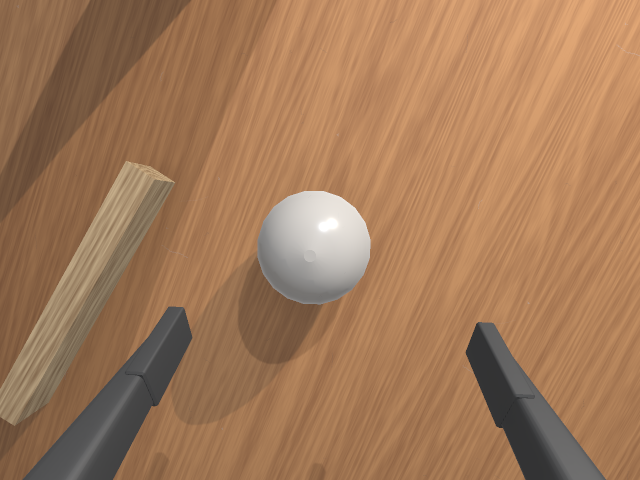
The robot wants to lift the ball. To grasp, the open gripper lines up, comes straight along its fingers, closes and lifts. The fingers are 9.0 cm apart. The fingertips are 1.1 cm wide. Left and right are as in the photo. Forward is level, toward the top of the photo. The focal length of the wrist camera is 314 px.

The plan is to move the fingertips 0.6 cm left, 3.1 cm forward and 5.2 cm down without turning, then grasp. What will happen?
It slips out of the fingers as they lift.
